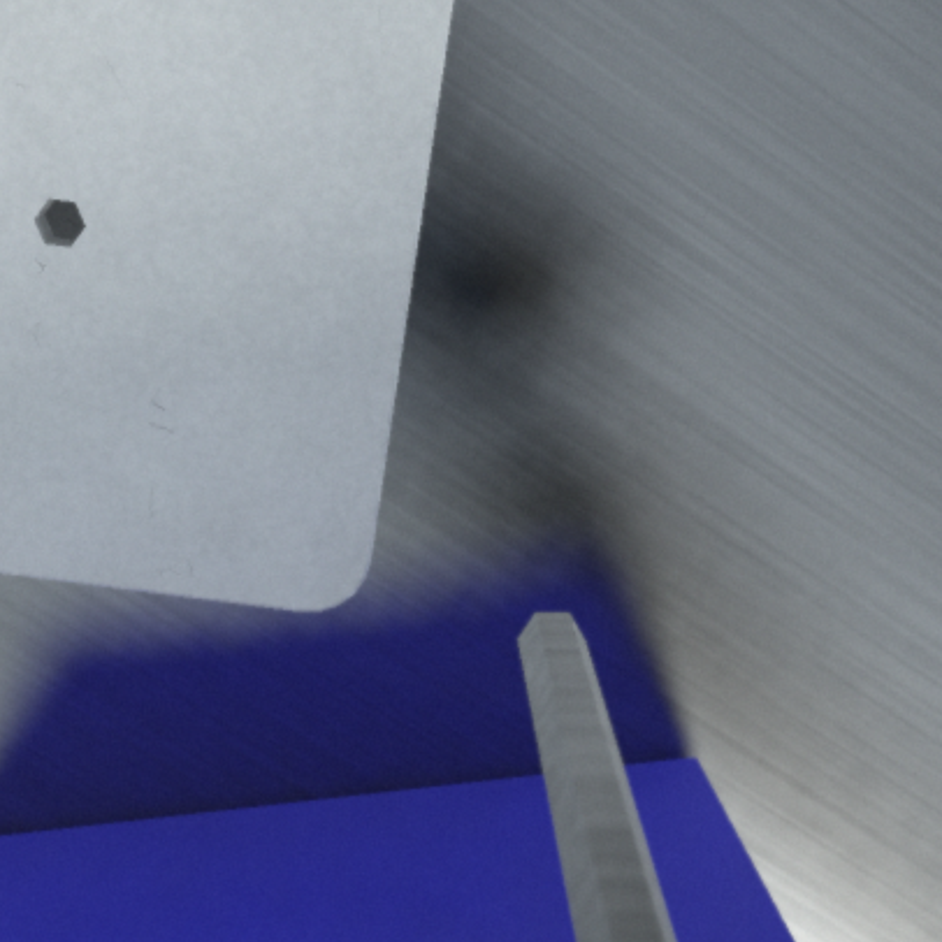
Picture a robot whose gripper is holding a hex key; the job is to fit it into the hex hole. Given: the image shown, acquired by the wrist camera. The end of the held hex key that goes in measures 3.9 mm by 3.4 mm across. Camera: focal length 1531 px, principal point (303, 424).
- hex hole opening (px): (59, 223)
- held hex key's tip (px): (551, 638)
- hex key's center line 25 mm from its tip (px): (606, 863)
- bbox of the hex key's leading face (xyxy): [519, 611, 582, 665]
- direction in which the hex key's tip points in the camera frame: [0.06, -0.25, 0.97]
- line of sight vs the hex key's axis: 23°
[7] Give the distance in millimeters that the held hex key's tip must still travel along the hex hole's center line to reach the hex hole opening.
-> Hard to tell from nearly end-on: probably 34 to 48 mm. A look from the side would help.
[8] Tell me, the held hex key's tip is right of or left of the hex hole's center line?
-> right
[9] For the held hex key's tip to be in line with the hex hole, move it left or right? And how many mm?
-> left, 35 mm
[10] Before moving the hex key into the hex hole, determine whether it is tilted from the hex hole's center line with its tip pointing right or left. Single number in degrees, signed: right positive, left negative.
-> +3
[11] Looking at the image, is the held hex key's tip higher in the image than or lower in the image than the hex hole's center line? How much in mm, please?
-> lower, 21 mm
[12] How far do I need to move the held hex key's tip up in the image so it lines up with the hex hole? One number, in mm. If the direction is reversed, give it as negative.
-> +21
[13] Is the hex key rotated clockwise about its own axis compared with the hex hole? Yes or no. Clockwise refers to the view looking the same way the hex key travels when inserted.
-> no
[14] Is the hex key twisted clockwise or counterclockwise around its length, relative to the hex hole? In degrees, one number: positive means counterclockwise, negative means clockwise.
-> +7
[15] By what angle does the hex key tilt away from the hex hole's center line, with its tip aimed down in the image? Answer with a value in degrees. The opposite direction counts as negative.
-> -2
